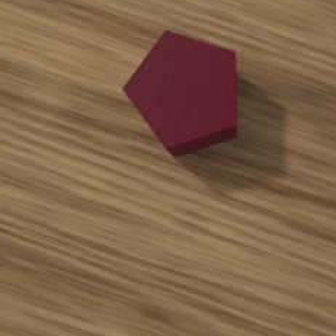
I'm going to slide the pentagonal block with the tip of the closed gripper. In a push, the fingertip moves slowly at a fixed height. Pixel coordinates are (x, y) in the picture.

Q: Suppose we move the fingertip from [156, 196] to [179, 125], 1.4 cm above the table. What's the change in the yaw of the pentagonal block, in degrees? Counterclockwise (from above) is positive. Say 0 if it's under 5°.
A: 0
